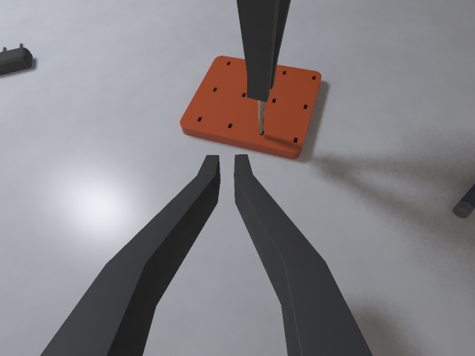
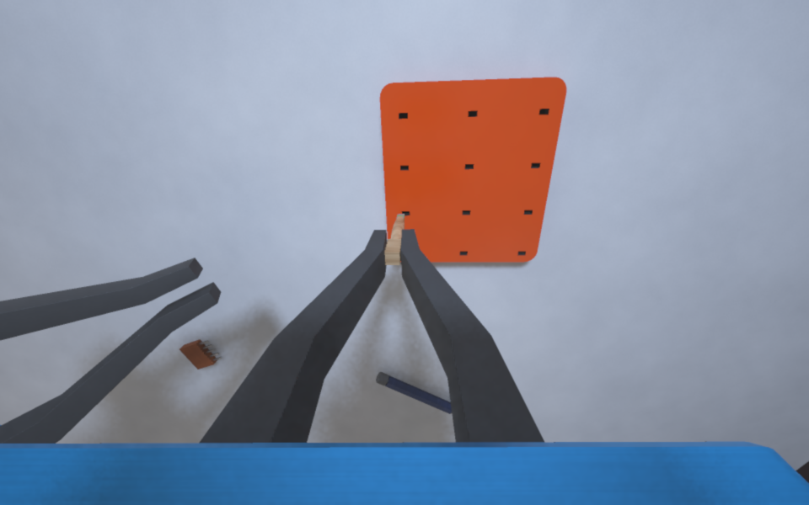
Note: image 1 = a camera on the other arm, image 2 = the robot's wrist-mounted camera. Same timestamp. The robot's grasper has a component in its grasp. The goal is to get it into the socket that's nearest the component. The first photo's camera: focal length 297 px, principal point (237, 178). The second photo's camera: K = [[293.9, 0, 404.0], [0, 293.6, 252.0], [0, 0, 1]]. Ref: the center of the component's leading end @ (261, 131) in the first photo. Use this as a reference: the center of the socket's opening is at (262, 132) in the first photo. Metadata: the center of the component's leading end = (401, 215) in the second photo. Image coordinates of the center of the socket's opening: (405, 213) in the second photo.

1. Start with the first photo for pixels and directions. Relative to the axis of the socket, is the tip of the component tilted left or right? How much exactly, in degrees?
0°
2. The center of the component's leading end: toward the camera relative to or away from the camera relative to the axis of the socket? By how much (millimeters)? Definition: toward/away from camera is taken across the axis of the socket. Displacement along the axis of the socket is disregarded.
Toward, 3 mm
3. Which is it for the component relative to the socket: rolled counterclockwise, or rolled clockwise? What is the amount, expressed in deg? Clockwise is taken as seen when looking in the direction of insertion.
Can't tell exactly from this view: somewhere between 27° clockwise and 8° counterclockwise. A closer look or another angle would help.
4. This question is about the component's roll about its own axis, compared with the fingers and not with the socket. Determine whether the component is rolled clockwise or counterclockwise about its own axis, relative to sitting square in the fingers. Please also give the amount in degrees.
Unclear from this view: probably between 27° clockwise and 8° counterclockwise. I'd look again from closer, or from another side.
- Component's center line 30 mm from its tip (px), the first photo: (261, 106)
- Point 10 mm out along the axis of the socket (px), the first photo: (262, 125)
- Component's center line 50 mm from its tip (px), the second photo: (394, 246)
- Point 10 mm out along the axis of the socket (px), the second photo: (405, 218)
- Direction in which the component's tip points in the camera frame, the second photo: [0.05, -0.43, 0.90]
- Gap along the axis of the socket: 5 mm
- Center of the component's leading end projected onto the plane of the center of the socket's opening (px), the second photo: (401, 213)
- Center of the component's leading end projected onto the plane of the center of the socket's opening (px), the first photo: (261, 135)
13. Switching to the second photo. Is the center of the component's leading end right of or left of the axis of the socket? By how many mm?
Left, 3 mm
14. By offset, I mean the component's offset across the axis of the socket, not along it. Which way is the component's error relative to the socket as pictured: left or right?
Left
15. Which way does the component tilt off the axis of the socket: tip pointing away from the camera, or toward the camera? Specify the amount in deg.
0°
